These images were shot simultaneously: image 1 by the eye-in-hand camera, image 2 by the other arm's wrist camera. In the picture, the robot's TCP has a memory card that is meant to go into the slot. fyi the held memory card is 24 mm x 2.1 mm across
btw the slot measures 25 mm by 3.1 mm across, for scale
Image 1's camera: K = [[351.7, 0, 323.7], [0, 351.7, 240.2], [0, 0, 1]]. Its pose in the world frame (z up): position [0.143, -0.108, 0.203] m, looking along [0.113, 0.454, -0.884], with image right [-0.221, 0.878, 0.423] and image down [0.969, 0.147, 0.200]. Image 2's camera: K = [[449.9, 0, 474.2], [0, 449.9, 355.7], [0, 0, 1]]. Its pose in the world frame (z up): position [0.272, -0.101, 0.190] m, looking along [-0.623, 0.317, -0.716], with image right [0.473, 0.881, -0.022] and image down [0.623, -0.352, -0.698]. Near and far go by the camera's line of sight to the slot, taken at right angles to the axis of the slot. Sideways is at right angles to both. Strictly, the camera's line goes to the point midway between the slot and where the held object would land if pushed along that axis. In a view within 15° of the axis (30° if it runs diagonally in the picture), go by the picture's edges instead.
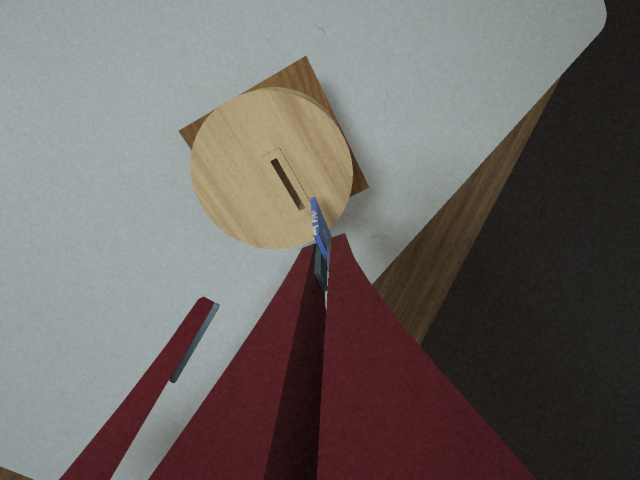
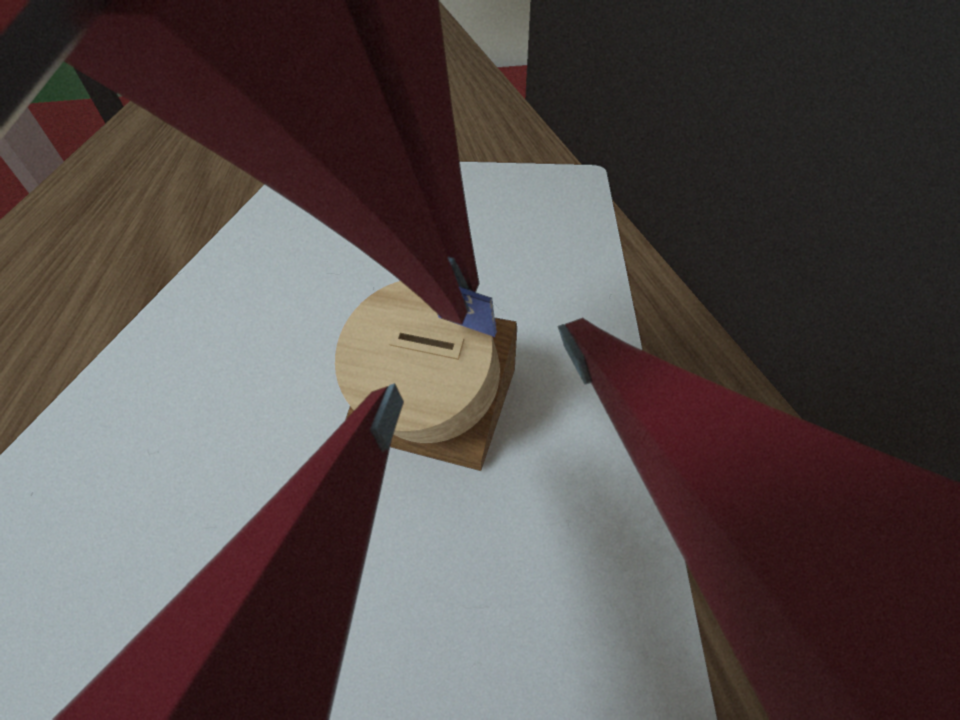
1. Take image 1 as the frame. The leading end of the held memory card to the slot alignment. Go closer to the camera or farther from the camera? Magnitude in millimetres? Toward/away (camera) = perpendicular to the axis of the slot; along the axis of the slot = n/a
closer, 12.3 mm

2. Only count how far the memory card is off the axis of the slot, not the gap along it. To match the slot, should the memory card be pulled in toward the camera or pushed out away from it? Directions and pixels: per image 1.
Pulled in

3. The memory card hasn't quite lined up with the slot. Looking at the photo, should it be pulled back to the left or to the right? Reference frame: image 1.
It should be pulled back to the left.

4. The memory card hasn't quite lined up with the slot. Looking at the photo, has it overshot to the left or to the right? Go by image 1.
It has overshot to the right.

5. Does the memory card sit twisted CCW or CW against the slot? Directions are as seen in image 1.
It sits twisted 7° CW.

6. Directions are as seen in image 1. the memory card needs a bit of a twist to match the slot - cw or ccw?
ccw

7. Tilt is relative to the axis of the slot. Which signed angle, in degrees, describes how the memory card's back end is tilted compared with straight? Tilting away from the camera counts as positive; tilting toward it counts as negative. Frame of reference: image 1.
+3°

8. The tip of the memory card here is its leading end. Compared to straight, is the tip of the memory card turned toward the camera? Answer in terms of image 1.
Yes
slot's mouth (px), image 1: [288, 185]
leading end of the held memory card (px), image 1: [322, 221]
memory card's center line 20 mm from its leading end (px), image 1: [326, 245]
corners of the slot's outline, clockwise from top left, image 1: [270, 161], [276, 157], [305, 207], [299, 211]
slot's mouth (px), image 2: [425, 341]
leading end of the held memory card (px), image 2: [467, 325]
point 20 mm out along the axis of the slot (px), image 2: [412, 322]
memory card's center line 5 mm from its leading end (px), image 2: [465, 320]
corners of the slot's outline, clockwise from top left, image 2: [399, 332], [454, 343], [452, 350], [397, 338]
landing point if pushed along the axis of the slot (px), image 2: [471, 334]
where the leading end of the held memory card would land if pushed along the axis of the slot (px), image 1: [322, 213]

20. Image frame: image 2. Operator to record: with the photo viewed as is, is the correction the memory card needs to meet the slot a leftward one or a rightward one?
Leftward

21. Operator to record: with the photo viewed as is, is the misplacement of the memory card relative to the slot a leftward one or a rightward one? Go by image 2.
Rightward

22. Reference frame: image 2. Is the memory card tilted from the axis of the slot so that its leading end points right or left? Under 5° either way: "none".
none
